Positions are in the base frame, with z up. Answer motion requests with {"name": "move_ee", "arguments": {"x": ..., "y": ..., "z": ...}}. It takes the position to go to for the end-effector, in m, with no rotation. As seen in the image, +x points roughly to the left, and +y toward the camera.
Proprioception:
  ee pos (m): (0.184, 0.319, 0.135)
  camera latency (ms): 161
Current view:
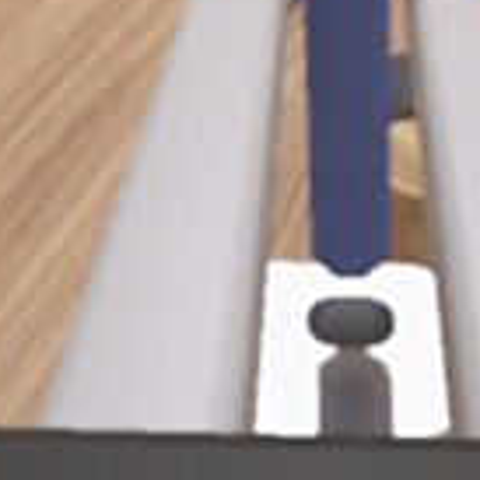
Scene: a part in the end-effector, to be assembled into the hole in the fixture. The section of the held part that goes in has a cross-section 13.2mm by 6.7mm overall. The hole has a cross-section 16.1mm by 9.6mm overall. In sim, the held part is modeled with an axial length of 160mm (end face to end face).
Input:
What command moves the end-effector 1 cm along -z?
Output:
{"name": "move_ee", "arguments": {"x": 0.184, "y": 0.319, "z": 0.125}}
